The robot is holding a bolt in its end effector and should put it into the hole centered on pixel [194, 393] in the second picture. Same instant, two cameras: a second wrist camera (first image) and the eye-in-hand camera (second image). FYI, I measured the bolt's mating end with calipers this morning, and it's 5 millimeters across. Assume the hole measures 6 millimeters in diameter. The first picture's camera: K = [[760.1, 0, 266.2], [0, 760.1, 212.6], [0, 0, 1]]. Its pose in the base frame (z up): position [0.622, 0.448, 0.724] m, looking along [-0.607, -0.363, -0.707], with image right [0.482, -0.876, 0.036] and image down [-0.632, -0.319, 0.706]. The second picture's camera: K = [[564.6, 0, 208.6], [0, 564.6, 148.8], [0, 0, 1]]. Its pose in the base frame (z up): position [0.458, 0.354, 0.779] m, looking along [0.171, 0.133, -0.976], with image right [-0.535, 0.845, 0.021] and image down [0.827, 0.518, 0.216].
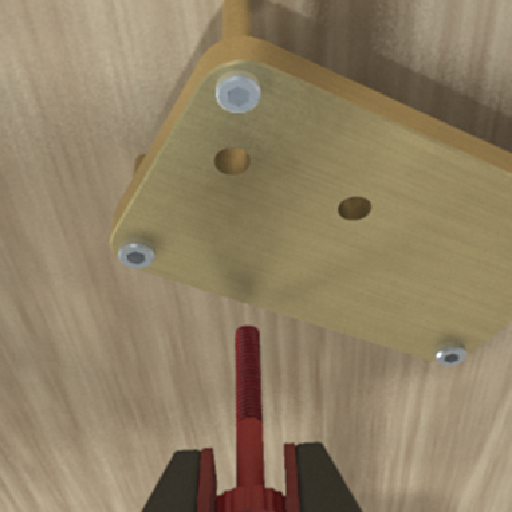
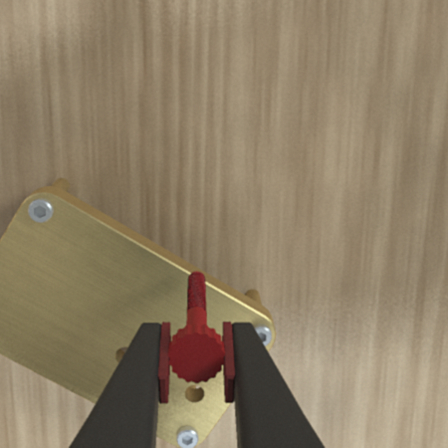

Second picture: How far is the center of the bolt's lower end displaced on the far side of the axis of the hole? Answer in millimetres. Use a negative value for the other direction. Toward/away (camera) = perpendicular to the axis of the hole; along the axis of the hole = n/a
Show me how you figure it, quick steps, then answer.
The second picture: tip at (196, 279), hole at (194, 393)
The first picture: tip at (247, 331), hole at (232, 161)
Let g be the gap along the axis, d the offset away from the second picture's camera, and s the offset to the right in the second picture
s ≈ 0.5 mm
In the second picture it looks -28.9 mm out along the axis: 0.59 g + 0.81 d = -28.9
In the first picture it looks 33.2 mm out along the axis: 0.66 g - 0.75 d + 0.06 s = 33.2
Solving: g = 5.3 mm, d = -39.5 mm
=> -39.5
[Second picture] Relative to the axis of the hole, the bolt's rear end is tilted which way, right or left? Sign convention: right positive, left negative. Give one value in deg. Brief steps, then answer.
Tip at (196, 279)
30 mm back along its center line: (196, 338)
If it were straight, that would be at (196, 338)
The difference has a component of 0.0 px left
At about 4.49 px/mm, that's 0.0 / 4.49 = 0.0 mm
Its rear end leans asin(0.0 / 30) = 0° that way
=> 0
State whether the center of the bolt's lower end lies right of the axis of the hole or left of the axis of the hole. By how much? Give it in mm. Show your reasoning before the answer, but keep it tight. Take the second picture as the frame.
Tip at (196, 279), hole at (194, 393)
Gap along the axis ≈ 5.2 mm
Pushed straight in, it lands at (196, 270)
Its miss has a component of 1.6 px right
Scale that way ≈ 3.43 px/mm
Offset = 1.6 / 3.43 = 0.5 mm
=> right, 0.5 mm
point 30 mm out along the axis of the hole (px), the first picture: (233, 307)
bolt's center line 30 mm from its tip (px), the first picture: (250, 478)
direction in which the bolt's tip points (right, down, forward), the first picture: [-0.04, -0.71, 0.71]
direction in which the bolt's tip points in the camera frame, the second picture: [-0.02, -0.22, 0.98]
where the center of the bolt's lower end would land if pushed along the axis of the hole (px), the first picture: (246, 310)
